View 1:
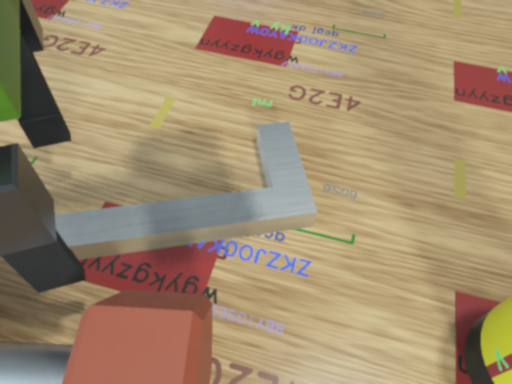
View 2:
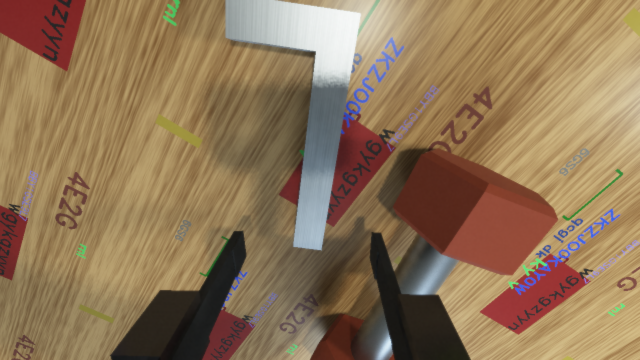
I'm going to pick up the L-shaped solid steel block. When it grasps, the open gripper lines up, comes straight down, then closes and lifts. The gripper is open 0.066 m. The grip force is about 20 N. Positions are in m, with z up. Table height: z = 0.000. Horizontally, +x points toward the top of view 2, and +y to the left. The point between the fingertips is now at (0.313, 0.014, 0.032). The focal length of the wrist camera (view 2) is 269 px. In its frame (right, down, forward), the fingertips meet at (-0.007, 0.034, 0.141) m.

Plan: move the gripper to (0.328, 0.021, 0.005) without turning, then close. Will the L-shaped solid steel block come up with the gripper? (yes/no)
yes
